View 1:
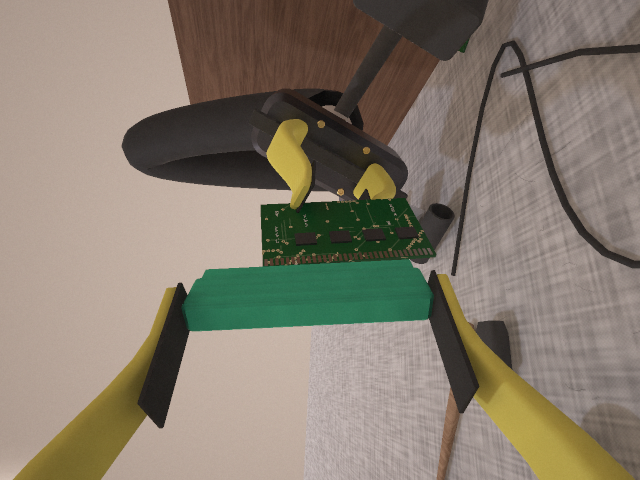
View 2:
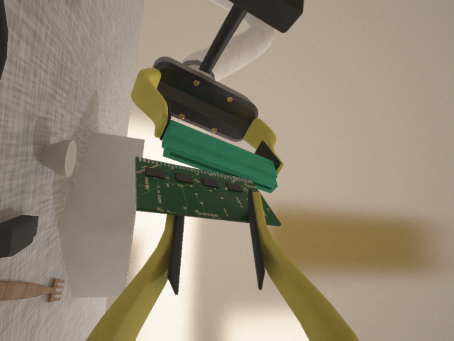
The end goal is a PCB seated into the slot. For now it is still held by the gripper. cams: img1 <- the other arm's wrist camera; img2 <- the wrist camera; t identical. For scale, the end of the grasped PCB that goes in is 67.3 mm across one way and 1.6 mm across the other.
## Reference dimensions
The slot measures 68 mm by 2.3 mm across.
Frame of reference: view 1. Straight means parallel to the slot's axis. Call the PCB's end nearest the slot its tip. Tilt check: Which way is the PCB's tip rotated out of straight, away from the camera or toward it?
The tip is rotated 16° away from the camera.
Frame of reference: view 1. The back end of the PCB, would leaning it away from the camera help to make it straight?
Yes
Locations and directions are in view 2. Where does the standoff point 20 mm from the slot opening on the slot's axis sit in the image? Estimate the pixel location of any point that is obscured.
(227, 199)
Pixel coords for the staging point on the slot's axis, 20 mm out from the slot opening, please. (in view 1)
(308, 247)
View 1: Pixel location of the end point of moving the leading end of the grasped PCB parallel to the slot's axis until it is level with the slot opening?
(354, 269)
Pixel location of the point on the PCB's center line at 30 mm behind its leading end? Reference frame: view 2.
(213, 206)
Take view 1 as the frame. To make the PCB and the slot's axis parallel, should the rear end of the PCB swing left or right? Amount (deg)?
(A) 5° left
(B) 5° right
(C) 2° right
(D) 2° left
B
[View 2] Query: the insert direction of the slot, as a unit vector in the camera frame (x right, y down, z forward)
[-0.07, -0.71, 0.70]
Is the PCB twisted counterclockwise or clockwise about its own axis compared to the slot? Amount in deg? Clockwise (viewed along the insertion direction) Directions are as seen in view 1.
counterclockwise, 4°
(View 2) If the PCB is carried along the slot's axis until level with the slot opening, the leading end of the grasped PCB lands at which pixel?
(199, 163)
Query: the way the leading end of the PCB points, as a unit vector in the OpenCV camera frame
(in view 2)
[-0.30, -0.54, 0.79]
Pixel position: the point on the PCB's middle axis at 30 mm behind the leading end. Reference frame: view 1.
(338, 213)
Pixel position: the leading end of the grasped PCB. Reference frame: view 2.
(199, 170)
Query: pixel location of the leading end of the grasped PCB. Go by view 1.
(352, 262)
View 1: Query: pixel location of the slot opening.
(308, 273)
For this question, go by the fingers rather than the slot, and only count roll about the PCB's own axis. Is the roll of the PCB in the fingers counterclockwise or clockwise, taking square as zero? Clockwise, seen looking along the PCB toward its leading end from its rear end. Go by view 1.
clockwise
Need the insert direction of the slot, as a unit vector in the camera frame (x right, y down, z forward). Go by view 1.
[0.02, 0.46, -0.89]
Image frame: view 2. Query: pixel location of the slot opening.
(225, 172)
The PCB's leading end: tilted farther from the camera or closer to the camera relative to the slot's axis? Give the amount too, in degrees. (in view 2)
farther, 11°
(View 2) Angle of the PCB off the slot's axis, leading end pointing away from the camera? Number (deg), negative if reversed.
11
